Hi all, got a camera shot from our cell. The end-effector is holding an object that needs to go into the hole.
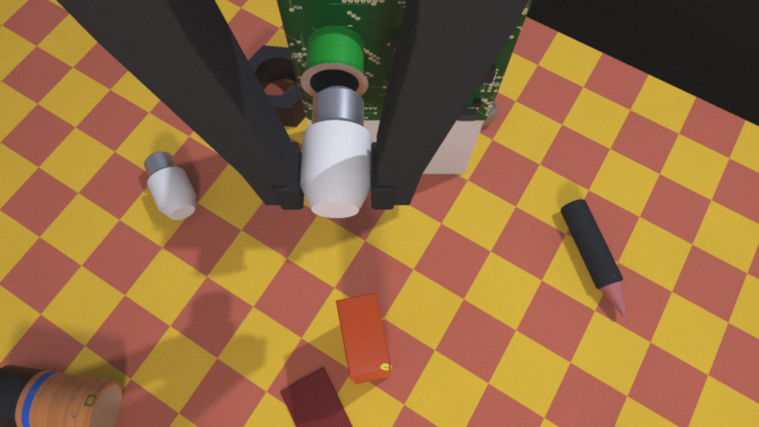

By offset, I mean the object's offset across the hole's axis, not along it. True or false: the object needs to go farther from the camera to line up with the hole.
True

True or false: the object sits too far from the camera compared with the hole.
False

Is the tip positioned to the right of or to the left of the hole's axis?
right

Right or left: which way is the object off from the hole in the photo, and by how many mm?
Right, 1 mm

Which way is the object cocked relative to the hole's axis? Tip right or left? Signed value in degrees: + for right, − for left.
0

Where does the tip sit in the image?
(338, 95)

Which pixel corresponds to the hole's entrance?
(334, 83)

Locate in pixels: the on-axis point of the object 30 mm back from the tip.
(335, 188)

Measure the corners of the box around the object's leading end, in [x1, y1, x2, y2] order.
[320, 85, 356, 105]

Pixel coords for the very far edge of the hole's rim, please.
(334, 97)

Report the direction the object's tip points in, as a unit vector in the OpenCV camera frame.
[0.00, -0.94, 0.35]

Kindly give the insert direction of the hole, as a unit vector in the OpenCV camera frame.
[0.00, -0.94, 0.35]

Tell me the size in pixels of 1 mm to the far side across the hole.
1.8

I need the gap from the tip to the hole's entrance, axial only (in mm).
9 mm

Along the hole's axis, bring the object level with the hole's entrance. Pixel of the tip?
(339, 70)

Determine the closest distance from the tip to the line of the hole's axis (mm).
7 mm
